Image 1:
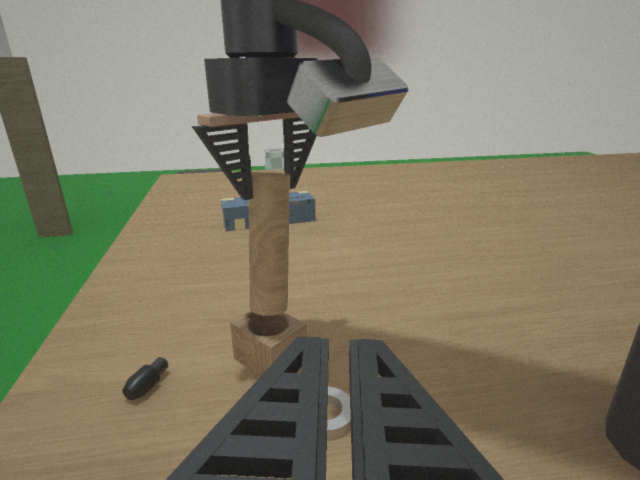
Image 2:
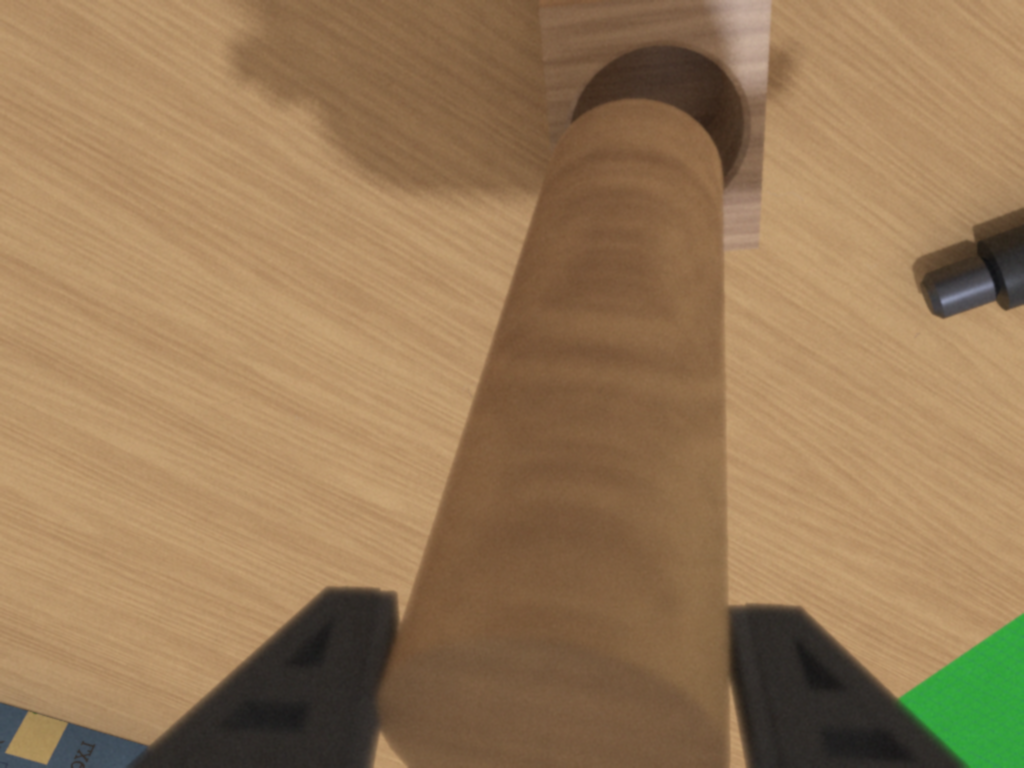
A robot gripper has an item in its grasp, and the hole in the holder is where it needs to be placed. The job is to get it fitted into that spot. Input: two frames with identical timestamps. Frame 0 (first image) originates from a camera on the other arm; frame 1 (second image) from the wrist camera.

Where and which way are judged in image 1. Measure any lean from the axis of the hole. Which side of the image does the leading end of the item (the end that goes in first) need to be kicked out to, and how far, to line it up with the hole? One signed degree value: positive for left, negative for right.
-3°
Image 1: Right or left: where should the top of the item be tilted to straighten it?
left
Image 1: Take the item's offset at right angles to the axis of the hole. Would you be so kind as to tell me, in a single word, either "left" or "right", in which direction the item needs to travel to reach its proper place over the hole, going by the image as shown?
left
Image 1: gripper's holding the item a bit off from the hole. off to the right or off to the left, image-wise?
to the right
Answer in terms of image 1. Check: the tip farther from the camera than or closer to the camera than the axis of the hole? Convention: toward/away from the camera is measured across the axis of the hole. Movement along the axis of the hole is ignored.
farther
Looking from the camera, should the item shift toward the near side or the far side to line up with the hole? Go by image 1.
Near side
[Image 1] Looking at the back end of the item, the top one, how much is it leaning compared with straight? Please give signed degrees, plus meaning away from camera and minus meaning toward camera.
+8°
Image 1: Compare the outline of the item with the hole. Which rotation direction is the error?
Clockwise
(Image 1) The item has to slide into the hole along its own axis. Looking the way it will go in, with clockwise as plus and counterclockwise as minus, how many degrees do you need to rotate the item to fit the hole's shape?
-7°
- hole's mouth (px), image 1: [268, 323]
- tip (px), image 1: [268, 307]
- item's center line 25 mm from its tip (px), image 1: [268, 276]
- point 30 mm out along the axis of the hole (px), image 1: [266, 289]
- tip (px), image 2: [633, 183]
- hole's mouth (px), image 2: [656, 136]
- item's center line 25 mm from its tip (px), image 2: [621, 261]
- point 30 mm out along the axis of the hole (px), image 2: [675, 206]
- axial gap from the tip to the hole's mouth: 10.3 mm
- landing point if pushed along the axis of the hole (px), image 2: [629, 160]
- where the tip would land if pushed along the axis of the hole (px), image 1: [269, 318]
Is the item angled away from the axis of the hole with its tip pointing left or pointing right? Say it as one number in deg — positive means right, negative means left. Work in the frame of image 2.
9
